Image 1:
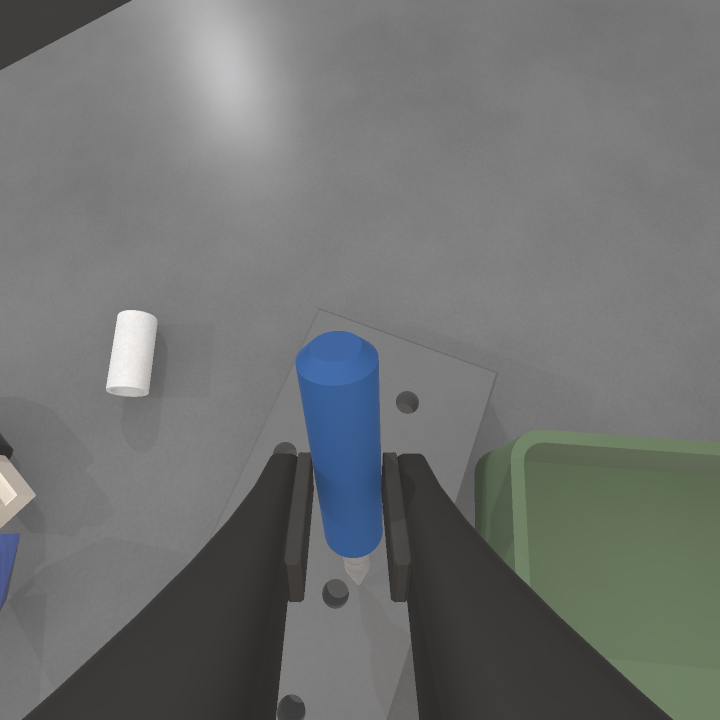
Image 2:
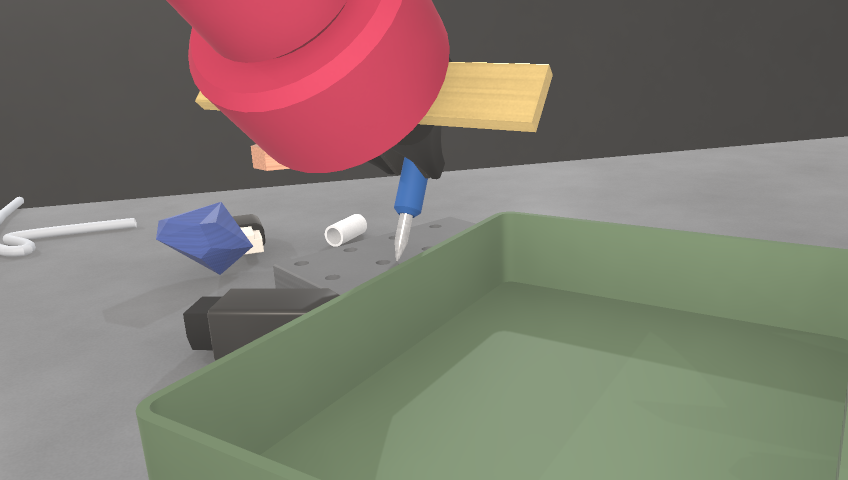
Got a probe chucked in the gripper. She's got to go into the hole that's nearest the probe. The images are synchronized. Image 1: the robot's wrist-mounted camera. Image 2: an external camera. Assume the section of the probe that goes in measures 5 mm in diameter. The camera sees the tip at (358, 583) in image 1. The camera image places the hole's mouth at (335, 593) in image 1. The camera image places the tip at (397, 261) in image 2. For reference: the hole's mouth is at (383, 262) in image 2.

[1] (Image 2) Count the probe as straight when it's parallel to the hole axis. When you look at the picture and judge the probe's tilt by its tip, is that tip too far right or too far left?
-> The tip is too far left.
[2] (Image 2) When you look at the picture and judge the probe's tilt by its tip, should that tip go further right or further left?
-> The tip should go further right.
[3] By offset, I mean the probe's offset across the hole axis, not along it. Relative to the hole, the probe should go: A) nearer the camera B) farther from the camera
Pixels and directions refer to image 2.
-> B
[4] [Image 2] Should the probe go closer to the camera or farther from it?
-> Farther
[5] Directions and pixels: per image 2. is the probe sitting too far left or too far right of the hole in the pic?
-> too far right
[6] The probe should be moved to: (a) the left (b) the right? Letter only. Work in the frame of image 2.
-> a
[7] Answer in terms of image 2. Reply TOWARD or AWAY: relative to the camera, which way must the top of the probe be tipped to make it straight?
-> TOWARD
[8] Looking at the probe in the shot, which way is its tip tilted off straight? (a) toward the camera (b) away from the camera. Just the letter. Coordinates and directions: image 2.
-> a
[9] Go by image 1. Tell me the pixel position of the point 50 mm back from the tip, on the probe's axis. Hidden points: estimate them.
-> (341, 410)
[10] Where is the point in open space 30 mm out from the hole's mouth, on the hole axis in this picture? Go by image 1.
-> (322, 628)
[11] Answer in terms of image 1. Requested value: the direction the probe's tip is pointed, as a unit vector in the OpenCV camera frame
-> [0.06, 0.79, 0.61]
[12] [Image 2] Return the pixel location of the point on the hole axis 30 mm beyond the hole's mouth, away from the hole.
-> (377, 183)
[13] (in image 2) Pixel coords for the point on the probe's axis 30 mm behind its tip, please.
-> (412, 185)
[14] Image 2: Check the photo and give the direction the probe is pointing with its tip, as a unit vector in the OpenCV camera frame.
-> [-0.19, 0.96, -0.22]
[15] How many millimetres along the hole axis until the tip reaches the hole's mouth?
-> 0 mm
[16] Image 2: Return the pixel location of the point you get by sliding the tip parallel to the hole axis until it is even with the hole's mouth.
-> (397, 262)
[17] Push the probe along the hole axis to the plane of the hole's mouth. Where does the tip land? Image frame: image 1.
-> (358, 583)
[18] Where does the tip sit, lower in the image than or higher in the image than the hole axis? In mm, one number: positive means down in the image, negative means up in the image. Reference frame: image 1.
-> -2
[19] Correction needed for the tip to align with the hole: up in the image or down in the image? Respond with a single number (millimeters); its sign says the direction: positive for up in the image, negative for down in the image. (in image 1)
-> -2
